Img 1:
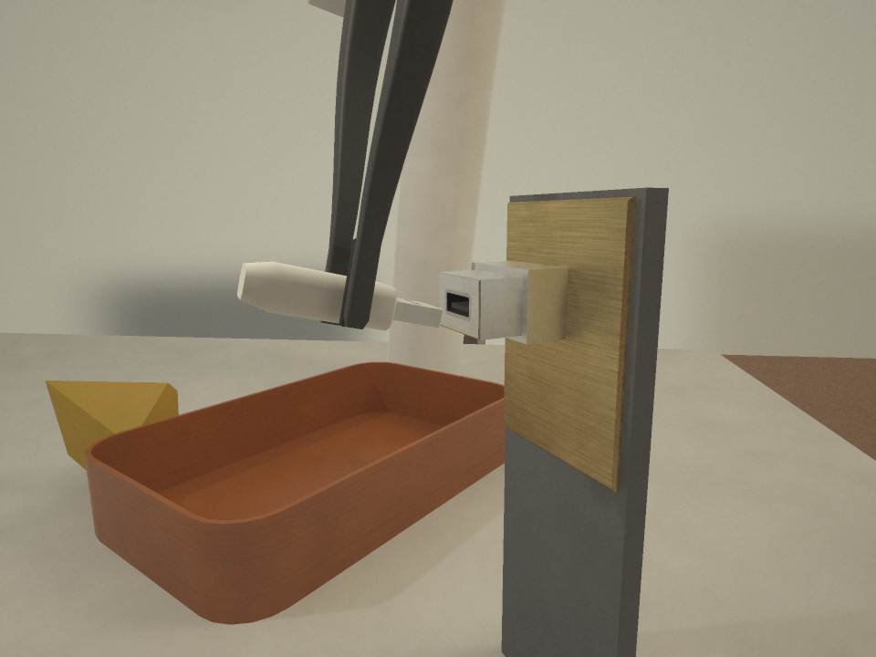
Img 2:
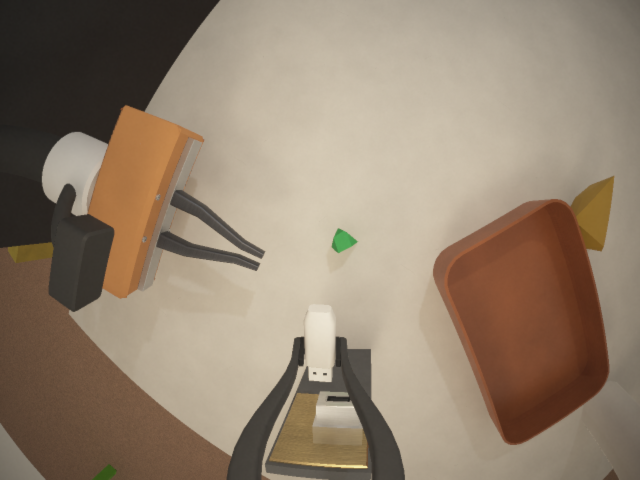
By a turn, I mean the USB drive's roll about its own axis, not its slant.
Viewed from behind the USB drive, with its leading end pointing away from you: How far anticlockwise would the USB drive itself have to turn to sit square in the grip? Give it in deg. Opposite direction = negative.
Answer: 6.8

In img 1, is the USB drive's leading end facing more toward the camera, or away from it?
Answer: Away

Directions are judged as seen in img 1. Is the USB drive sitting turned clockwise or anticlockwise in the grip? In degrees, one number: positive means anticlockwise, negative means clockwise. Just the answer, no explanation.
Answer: -6.8
